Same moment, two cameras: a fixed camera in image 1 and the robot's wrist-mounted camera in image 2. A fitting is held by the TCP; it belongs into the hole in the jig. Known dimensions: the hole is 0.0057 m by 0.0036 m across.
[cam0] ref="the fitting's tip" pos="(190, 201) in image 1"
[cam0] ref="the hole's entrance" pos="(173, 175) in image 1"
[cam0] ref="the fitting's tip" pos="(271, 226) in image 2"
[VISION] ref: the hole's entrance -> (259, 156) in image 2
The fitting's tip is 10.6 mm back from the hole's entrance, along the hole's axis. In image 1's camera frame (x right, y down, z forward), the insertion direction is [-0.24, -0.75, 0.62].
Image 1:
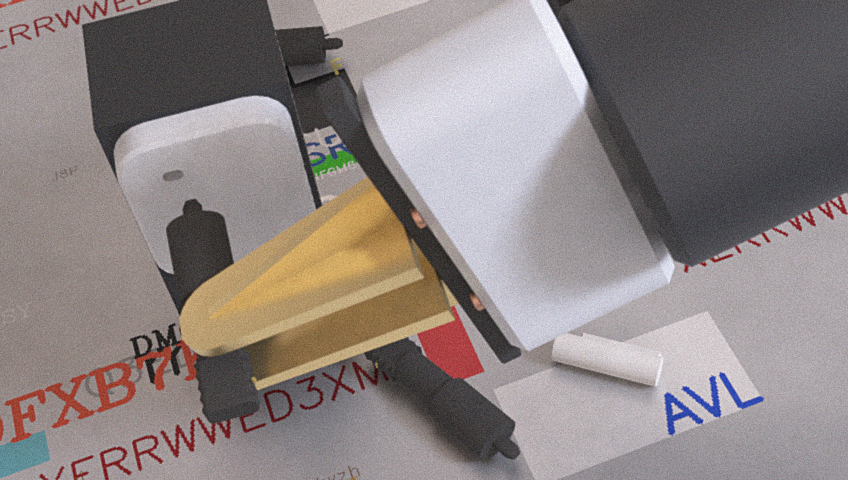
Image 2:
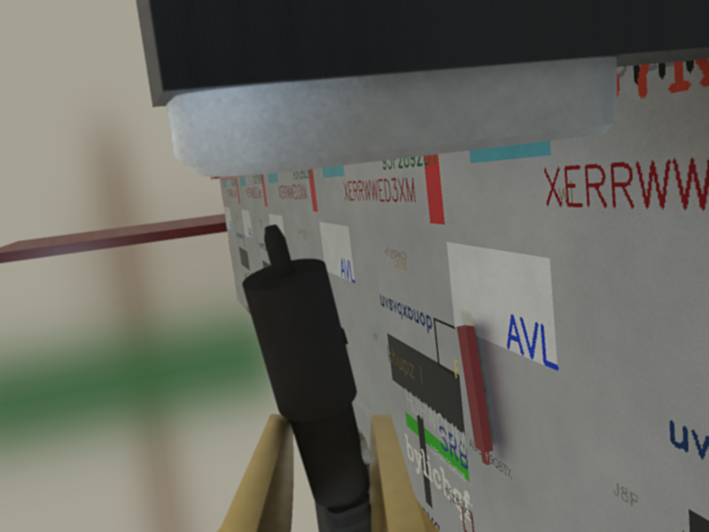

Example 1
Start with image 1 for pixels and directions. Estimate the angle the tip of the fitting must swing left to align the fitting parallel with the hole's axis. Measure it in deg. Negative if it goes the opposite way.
-1.1
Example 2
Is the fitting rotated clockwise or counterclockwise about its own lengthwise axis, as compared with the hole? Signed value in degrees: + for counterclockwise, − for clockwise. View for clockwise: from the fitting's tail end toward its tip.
+1.3
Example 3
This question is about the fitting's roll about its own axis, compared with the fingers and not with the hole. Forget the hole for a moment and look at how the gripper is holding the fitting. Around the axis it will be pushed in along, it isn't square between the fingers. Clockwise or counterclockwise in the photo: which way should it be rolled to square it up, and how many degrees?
counterclockwise, 16.1 degrees
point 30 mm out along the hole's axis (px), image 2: (281, 338)
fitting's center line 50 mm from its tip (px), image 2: (344, 498)
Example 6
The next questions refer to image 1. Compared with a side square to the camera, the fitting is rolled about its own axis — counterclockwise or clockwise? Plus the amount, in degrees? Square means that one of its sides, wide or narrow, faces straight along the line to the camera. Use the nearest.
counterclockwise, 8.6°
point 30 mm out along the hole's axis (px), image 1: (187, 261)
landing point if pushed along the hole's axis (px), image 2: (263, 157)
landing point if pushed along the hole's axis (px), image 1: (185, 172)
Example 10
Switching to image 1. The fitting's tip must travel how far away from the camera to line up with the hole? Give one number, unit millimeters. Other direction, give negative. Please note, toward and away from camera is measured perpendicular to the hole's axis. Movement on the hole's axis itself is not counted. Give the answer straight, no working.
+0.6
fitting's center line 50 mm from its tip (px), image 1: (224, 370)
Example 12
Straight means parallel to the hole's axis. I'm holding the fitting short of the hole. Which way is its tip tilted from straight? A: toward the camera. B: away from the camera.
A
